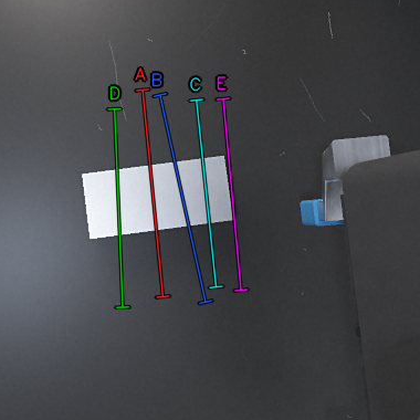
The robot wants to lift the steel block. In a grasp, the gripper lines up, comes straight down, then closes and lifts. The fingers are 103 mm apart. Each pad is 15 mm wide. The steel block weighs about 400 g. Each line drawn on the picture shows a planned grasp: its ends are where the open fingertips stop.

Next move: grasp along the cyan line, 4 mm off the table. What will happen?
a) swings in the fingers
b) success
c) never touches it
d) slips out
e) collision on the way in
b
